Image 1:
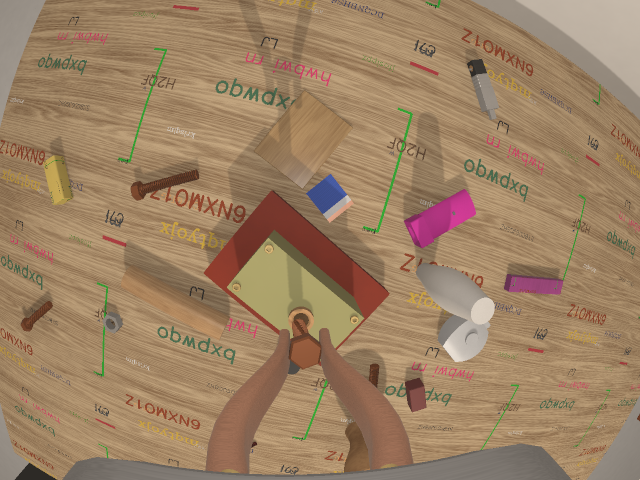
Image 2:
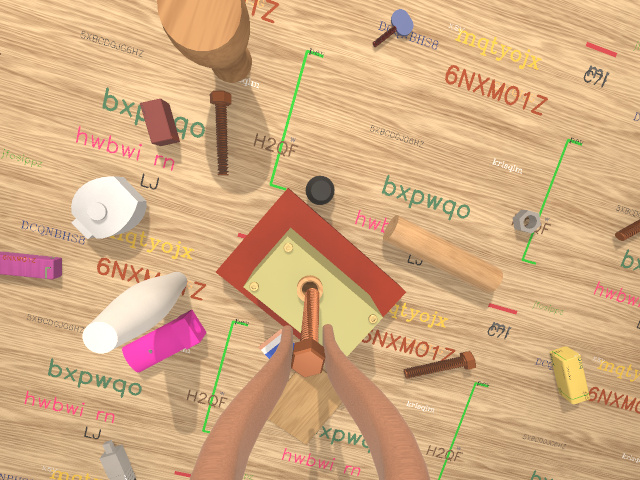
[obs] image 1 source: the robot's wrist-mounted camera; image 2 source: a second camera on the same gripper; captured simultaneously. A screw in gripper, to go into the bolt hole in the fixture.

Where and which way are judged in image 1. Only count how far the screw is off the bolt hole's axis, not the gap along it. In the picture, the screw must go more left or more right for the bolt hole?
More right
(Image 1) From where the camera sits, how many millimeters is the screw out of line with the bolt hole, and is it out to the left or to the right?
2 mm, to the left
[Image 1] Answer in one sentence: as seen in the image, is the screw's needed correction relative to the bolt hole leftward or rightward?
Its needed correction is rightward.
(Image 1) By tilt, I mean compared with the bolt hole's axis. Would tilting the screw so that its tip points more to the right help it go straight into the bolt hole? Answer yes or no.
yes
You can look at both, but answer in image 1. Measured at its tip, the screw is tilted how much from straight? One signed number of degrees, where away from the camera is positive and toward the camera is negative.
+11.0°
